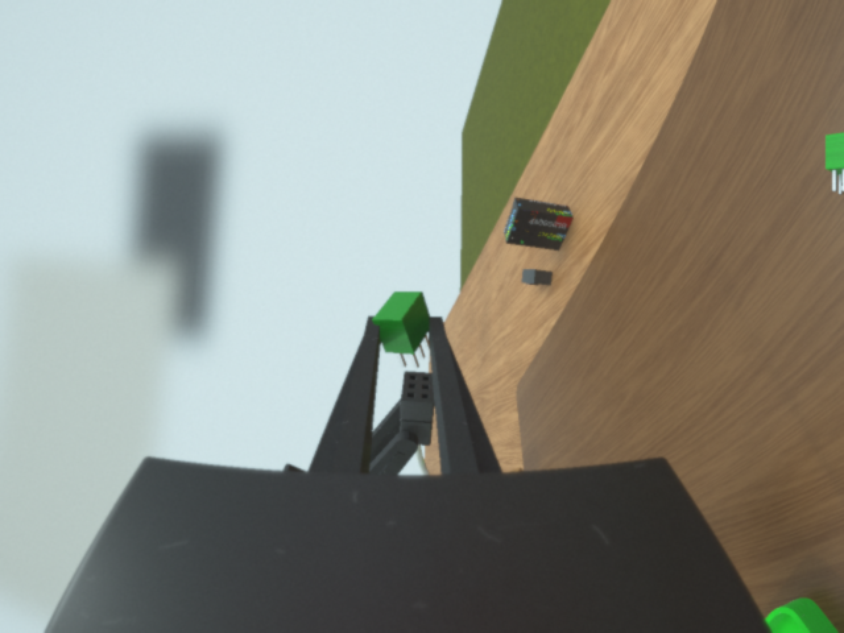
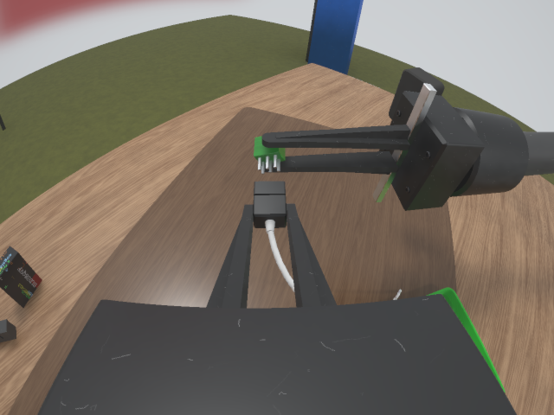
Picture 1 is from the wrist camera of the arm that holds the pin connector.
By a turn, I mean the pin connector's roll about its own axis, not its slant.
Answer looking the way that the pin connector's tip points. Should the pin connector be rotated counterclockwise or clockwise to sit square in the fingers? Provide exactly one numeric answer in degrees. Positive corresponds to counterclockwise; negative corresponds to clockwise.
26
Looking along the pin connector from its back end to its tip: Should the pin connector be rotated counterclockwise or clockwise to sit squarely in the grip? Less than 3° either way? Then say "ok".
Counterclockwise
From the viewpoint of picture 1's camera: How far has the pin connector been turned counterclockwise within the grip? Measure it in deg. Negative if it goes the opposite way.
-26
